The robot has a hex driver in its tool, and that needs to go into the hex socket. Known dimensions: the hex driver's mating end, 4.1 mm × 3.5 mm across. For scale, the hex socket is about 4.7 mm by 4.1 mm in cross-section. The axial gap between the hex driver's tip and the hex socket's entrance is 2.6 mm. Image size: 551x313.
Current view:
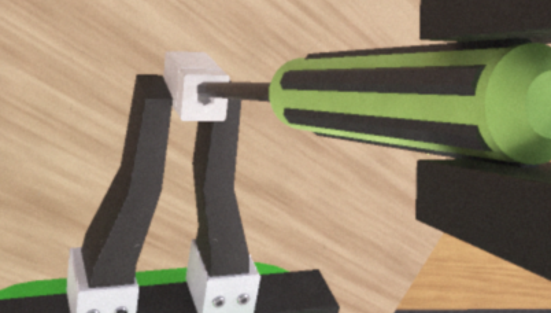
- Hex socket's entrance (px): [205, 98]
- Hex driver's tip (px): [203, 89]
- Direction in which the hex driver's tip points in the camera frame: [-0.46, -0.03, 0.89]
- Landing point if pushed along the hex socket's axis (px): [200, 86]
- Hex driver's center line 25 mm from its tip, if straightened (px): [229, 120]
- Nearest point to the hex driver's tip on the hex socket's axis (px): [207, 101]
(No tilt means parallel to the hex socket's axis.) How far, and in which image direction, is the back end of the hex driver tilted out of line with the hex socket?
2° to the right
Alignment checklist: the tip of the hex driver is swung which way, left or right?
left
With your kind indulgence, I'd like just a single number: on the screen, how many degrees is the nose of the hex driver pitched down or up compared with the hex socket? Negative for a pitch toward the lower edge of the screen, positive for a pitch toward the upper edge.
-17°
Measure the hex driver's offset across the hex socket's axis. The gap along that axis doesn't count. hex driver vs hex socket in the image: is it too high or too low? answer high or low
high
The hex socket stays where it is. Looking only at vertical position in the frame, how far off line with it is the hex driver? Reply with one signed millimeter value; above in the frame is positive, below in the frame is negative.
+3.5 mm
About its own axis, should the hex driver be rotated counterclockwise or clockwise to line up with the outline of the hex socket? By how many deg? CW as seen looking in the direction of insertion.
0 deg
